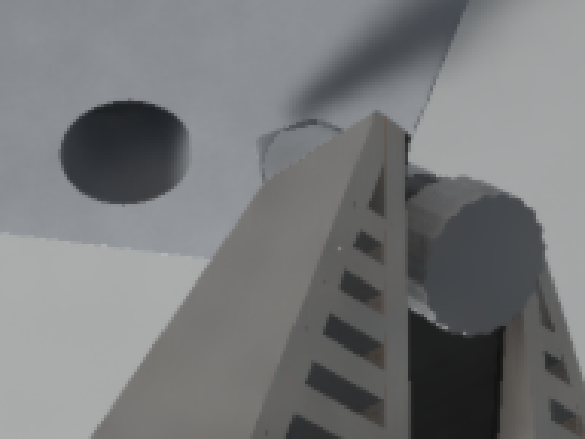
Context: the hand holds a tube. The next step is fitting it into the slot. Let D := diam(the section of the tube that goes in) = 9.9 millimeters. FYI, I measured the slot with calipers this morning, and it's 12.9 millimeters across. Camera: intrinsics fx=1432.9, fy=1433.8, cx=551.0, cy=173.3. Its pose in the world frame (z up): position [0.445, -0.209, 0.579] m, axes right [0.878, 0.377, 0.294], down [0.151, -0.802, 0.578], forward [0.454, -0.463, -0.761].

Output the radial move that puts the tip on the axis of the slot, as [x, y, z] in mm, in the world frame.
[-12.6, -5.1, 0.0]
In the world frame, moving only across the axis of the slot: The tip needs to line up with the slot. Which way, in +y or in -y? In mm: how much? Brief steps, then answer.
Move right ≈ -13.6 mm, along [0.92, 0.40, 0.00]
Move away from the camera ≈ -0.3 mm, along [0.40, -0.92, 0.00]
y: -13.6 × 0.4 + -0.3 × -0.92 = -5.2 mm
Answer: 5.2 mm -y
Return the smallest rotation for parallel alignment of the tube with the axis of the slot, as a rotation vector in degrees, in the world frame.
[21, -14, 0]
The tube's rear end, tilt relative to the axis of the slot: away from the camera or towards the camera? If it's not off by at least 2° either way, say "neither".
Towards
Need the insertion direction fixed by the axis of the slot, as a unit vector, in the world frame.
[0.00, 0.00, -1.00]
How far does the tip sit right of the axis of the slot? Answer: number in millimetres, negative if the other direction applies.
13.6
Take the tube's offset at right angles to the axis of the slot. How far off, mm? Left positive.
-13.6 mm
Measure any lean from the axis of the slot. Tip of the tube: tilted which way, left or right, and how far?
21° to the left
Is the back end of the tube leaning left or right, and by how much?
Right, 21°
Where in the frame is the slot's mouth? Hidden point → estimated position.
x=127, y=153
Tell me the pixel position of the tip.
x=265, y=145
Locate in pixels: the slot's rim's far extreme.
x=138, y=203
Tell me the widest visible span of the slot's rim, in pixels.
133
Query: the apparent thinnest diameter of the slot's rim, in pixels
104
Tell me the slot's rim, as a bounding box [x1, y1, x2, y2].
[60, 99, 192, 204]
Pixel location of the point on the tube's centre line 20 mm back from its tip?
x=366, y=200
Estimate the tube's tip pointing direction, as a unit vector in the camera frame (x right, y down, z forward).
[-0.61, -0.27, 0.74]
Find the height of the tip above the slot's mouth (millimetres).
2.3
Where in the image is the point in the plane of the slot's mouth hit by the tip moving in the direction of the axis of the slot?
x=262, y=133
